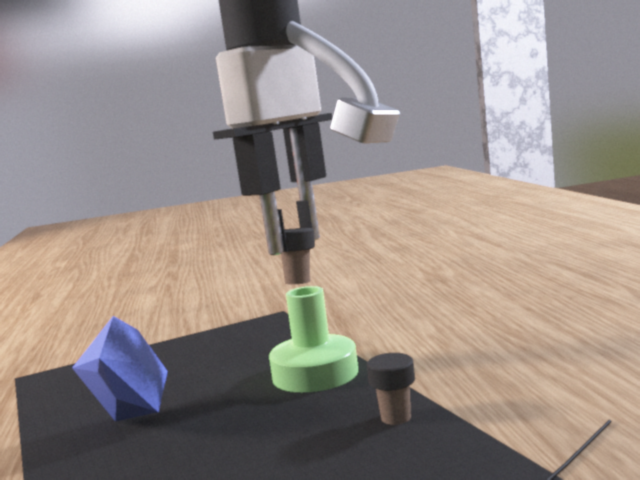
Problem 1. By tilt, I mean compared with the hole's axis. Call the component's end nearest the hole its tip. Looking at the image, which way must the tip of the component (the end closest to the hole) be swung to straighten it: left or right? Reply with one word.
right

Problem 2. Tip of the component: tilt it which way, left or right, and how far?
4° to the right

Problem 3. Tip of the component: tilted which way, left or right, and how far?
4° to the left

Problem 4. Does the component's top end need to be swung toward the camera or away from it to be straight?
The top end needs to be swung toward the camera.

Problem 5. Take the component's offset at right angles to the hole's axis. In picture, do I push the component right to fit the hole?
Yes

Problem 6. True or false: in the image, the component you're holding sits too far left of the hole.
True

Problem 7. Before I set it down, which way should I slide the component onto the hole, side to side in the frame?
Right
